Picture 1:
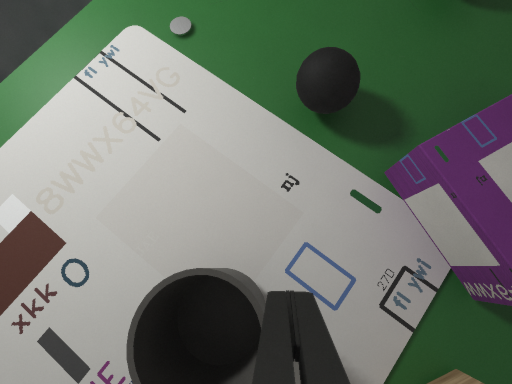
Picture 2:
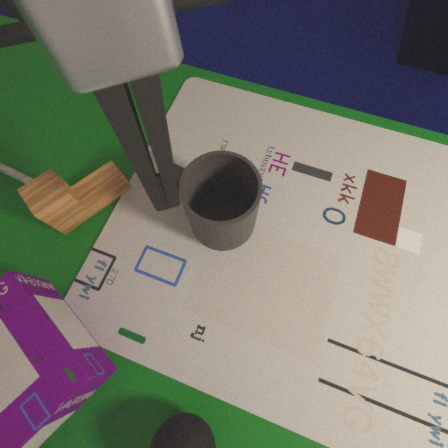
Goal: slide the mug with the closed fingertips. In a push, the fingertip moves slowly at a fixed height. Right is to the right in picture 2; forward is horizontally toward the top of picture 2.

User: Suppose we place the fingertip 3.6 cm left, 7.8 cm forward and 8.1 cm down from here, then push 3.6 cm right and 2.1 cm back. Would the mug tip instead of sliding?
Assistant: No.
